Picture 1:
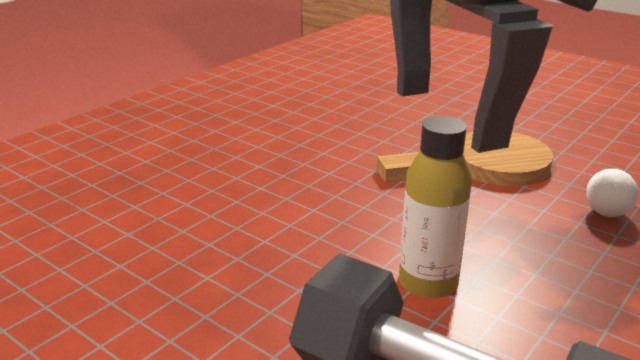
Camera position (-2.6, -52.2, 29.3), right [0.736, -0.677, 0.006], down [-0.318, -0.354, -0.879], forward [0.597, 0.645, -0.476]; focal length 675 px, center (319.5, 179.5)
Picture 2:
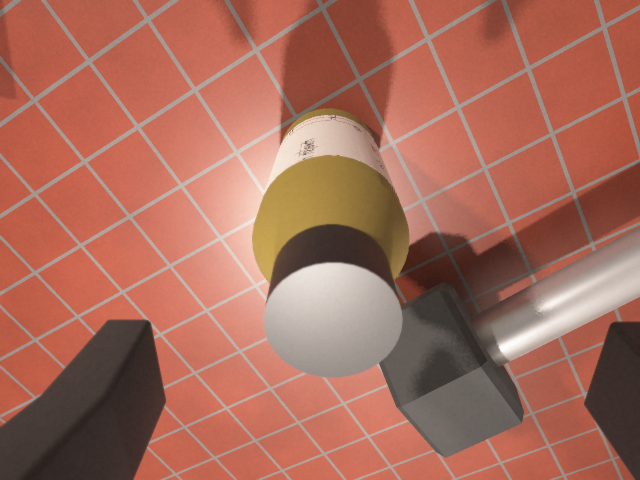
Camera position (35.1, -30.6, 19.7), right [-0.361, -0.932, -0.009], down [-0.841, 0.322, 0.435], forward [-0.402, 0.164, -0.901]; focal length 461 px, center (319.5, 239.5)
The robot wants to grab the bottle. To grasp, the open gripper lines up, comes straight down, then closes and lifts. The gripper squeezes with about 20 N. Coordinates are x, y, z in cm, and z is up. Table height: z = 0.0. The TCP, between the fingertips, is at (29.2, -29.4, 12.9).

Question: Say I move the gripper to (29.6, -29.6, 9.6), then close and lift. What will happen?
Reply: It's held firmly, and lifts cleanly.

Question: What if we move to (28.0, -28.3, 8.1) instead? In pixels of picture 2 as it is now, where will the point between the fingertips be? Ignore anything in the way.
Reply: (337, 297)

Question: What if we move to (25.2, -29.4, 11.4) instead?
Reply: (420, 442)

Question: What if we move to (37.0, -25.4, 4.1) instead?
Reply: (145, 21)
